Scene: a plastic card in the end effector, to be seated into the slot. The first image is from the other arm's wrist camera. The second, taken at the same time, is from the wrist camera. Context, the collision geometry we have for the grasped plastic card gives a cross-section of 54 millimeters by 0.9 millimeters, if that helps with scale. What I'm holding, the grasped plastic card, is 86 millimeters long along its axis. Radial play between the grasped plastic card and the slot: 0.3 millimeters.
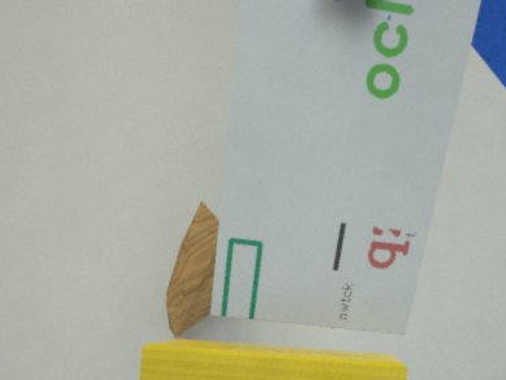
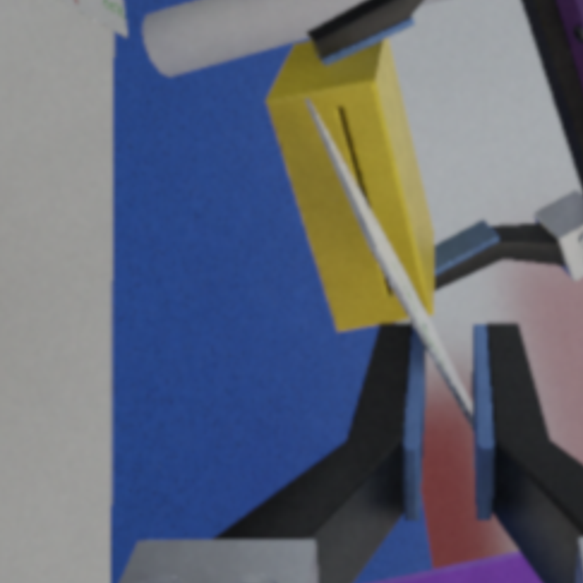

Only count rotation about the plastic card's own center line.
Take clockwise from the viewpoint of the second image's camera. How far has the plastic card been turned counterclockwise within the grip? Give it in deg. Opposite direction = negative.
26

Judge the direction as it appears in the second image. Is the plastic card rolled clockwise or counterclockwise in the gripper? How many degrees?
counterclockwise, 26°

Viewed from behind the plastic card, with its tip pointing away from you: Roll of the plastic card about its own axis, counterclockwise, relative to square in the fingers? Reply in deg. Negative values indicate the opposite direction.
26
